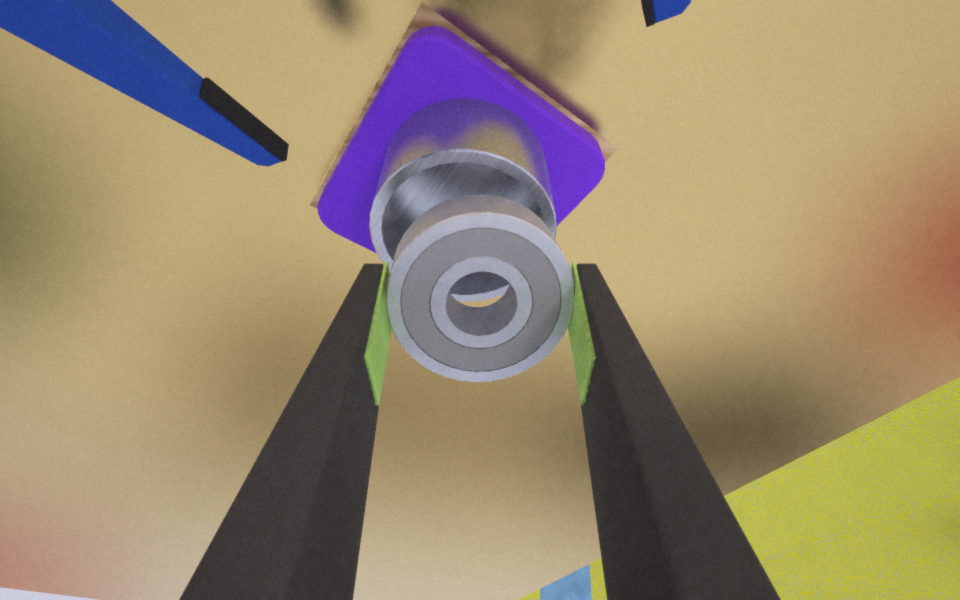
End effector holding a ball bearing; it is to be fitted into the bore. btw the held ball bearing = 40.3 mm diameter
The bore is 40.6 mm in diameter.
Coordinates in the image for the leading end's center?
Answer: (478, 278)

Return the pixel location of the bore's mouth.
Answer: (463, 235)

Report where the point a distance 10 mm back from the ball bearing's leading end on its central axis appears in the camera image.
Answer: (480, 297)

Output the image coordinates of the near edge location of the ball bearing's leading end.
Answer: (479, 194)

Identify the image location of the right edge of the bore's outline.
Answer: (543, 237)

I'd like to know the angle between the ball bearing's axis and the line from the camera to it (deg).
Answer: 24°

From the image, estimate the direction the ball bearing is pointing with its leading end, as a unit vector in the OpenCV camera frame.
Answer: [-0.06, -0.45, 0.89]

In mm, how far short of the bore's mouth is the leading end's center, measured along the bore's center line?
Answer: 13 mm

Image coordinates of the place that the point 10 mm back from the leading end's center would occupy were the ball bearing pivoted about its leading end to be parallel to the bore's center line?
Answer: (477, 308)

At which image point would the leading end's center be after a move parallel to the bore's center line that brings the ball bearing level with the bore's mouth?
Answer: (478, 245)

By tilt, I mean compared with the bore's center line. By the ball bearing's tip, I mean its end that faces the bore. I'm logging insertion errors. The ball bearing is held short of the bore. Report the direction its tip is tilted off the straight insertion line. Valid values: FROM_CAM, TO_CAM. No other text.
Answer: FROM_CAM

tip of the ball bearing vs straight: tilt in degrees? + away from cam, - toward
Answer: +17°

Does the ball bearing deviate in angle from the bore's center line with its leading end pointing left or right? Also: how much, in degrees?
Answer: Left, 3°

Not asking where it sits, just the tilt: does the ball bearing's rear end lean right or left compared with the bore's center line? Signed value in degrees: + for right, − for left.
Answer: 3

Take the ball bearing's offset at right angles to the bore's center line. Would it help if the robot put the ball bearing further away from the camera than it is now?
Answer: No

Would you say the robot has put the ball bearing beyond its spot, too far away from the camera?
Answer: Yes

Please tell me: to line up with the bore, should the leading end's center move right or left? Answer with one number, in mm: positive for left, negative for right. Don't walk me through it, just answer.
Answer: 4
